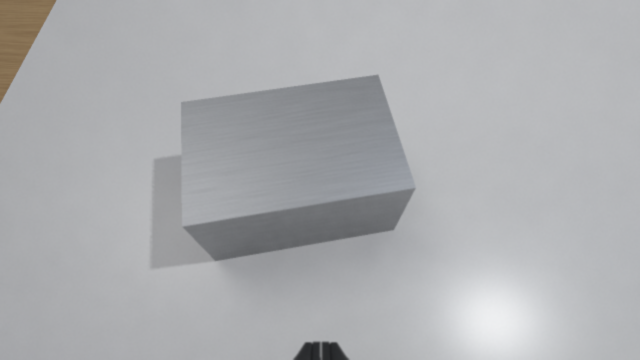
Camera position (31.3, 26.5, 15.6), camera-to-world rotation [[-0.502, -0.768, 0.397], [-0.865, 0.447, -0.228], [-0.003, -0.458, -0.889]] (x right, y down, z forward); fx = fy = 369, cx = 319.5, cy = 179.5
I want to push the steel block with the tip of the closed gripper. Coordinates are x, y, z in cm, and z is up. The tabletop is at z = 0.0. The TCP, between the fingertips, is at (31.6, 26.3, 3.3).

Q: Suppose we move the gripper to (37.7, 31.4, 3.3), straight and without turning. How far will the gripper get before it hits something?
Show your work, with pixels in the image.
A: Path of the gripper's tip: (321, 357) to (97, 265)
Height above the table: 3.3 cm to 3.3 cm
Nothing is in the way.
Answer: All the way

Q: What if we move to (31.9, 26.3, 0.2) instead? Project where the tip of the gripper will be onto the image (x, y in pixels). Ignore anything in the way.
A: (316, 350)

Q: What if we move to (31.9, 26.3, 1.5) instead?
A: (316, 349)

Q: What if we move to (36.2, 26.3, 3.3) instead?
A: (254, 229)
